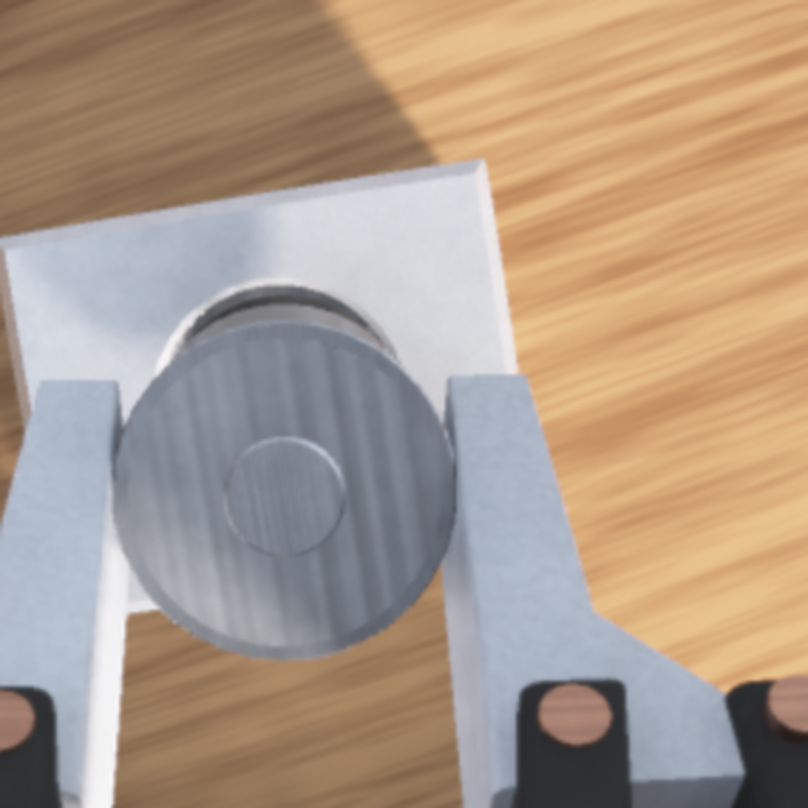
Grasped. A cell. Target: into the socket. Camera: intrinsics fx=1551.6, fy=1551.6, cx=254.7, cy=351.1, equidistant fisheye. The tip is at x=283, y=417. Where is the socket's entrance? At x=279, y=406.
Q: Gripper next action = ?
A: It's lined up and straight, so slide it straight in.
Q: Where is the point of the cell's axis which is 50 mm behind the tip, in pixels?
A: x=284, y=495
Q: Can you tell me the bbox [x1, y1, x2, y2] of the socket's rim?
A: [158, 284, 400, 525]
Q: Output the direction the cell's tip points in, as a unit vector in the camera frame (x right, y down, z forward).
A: [0.02, -0.07, 1.00]
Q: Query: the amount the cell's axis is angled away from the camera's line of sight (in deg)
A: 7°
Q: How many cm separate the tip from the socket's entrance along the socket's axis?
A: Can't tell exactly when looking along the axis: probably 0.40 to 2.20 cm. A look from the side would help.
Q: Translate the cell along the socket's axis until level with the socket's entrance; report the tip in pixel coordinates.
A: x=283, y=406
